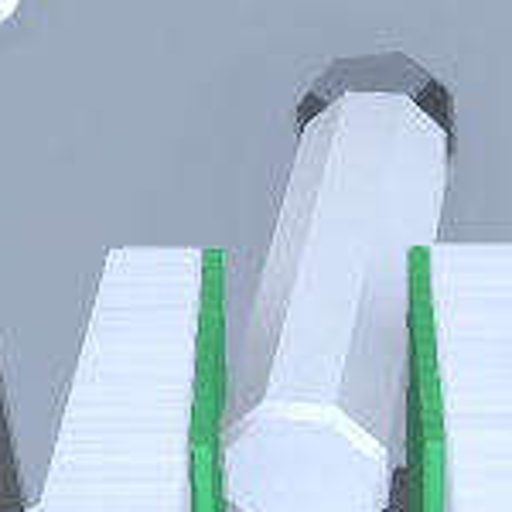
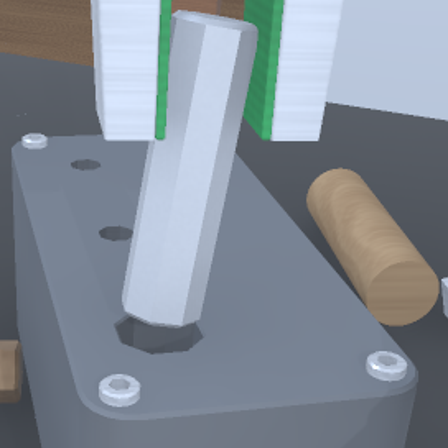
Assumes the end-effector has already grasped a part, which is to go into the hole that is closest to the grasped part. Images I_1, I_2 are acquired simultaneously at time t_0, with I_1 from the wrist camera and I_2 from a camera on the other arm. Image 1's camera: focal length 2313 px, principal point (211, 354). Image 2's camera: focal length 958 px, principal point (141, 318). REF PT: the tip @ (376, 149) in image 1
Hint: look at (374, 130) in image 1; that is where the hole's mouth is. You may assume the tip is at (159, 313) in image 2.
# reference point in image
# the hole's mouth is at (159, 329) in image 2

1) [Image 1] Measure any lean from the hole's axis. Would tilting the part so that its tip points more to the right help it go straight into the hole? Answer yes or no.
no
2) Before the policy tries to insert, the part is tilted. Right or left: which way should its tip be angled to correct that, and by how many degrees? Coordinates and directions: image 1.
Left, 9 degrees
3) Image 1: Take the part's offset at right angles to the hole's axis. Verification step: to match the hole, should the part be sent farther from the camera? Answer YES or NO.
NO
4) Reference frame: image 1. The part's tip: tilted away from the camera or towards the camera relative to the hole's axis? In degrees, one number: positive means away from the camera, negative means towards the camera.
-7
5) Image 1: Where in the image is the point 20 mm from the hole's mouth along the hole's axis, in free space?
(384, 230)
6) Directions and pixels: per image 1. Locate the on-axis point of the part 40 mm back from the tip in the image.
(308, 441)
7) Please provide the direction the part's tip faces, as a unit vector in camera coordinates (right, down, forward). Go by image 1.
[0.17, -0.57, 0.80]
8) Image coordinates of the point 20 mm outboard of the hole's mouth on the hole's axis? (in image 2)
(165, 210)
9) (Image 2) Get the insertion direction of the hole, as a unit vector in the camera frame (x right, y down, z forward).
[-0.03, 0.87, 0.50]
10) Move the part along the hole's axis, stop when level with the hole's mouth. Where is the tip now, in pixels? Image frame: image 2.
(158, 327)
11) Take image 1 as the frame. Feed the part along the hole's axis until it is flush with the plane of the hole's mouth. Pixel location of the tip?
(375, 138)
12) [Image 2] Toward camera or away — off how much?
1 mm away from the camera.
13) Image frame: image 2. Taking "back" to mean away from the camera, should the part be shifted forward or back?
forward
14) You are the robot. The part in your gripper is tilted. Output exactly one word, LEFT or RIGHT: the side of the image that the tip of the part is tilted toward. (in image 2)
LEFT
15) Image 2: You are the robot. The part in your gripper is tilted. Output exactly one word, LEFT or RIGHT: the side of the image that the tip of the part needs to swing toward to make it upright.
RIGHT
